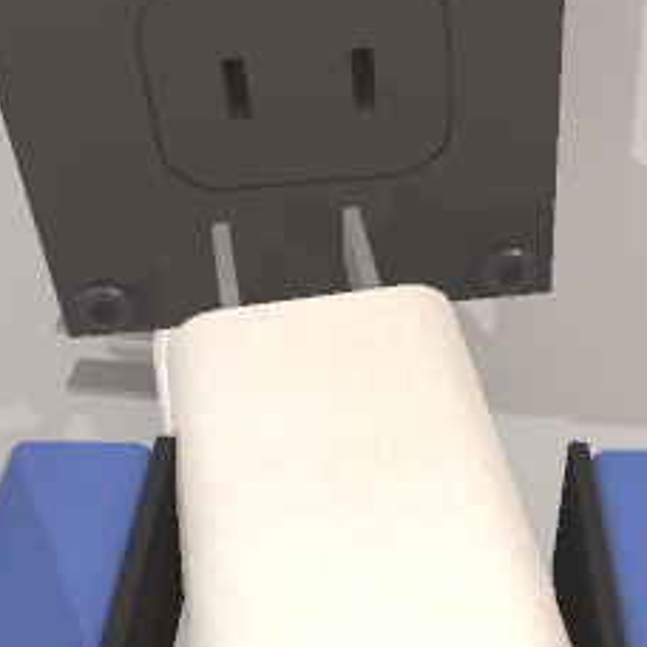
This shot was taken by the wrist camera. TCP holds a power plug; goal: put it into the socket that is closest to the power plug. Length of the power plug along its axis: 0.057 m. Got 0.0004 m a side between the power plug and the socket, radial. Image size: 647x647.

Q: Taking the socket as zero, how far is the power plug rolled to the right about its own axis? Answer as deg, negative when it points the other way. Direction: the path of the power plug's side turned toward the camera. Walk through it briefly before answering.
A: Across its tip, its midline runs from x=214, y=246 to x=357, y=228
Matched to the socket, that would run from x=214, y=249 to x=356, y=225
So it's rolled about 4° to the right
So: 4
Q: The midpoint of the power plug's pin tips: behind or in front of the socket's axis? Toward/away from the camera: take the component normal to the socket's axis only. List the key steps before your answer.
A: Tip at x=286, y=237, socket at x=300, y=84
Gap along the axis ≈ 9.7 mm
Pushed straight in, it lands at x=286, y=181
Its miss has a component of 96.5 px away from the viewer
Scale that way ≈ 8.18 px/mm
Offset = 96.5 / 8.18 = 11.8 mm
So: behind
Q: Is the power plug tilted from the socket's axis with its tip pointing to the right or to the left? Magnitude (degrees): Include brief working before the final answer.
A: Tip at x=286, y=237
30 mm back along its center line: x=338, y=488
If it were straight, that would be at x=288, y=476
The difference has a component of 50.5 px to the right
At about 12.9 px/mm, that's 50.5 / 12.9 = 3.9 mm
Its back end leans asin(3.9 / 30) = 7° that way, so its tip points to the left
So: left, 7 degrees
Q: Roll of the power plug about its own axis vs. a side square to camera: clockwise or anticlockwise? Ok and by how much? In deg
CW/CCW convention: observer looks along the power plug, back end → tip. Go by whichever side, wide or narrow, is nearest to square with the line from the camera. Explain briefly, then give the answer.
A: Across its tip, its midline runs from x=214, y=246 to x=357, y=228
Square to the camera, that would run from x=215, y=252 to x=356, y=222
So it's rolled about 7° clockwise
So: clockwise, 7 degrees
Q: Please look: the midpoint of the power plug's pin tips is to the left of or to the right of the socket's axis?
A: left
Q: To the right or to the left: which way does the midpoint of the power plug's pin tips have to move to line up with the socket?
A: right
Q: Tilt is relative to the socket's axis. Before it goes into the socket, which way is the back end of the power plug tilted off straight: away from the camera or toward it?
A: The back end is tilted 4° away from the camera.
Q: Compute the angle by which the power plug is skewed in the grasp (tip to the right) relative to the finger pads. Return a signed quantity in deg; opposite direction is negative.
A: -13
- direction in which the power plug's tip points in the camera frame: [-0.23, -0.63, 0.75]
